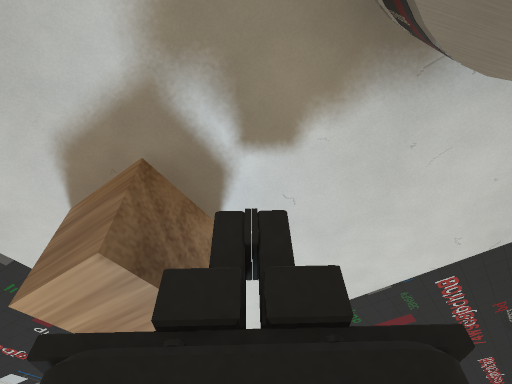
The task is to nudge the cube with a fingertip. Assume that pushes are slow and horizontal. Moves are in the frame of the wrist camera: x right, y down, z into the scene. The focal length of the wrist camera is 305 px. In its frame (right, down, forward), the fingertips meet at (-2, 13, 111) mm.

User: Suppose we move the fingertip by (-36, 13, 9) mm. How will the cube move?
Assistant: It slides along with almost no turn.

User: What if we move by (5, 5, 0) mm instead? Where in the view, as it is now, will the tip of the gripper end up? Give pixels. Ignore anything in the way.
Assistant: (266, 240)
